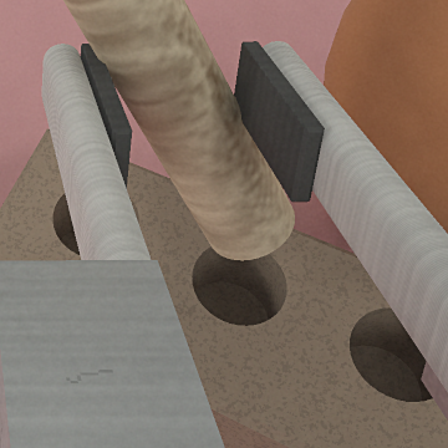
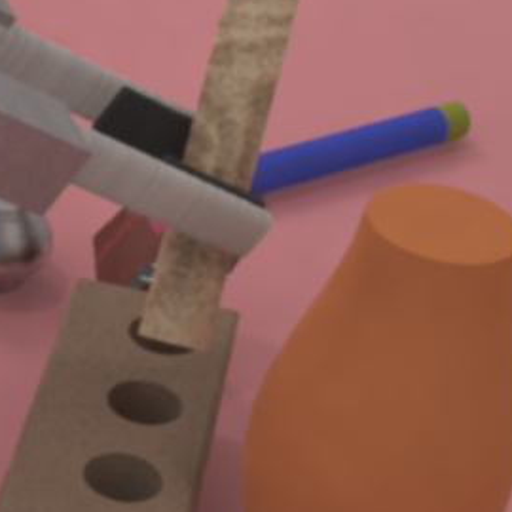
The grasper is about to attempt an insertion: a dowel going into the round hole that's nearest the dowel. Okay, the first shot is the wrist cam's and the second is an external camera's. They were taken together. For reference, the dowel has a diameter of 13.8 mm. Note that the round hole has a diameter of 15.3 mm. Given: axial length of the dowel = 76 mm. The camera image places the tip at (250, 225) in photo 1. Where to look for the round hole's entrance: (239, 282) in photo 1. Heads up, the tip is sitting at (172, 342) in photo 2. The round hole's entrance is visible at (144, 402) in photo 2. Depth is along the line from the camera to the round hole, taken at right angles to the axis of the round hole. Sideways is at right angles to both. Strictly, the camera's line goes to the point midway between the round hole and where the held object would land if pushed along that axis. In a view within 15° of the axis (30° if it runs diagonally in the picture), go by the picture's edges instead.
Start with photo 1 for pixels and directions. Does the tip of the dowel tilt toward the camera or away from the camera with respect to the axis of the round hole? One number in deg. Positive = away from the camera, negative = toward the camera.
-5
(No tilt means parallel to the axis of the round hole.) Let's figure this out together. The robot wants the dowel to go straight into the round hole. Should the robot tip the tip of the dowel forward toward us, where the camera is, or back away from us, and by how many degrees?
Back away from us, 5 degrees.
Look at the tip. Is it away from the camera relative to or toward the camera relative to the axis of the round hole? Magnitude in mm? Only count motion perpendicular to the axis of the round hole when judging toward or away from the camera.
Away, 3.2 mm
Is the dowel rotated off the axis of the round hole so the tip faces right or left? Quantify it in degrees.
Right, 30 degrees
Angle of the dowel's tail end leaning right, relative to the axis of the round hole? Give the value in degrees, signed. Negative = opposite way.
-30
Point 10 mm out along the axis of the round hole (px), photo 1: (248, 256)
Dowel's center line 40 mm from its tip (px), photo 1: (147, 42)
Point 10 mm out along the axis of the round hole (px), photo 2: (152, 361)
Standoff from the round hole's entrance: 14.5 mm
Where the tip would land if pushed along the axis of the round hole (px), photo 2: (160, 401)
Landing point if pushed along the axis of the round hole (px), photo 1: (237, 263)
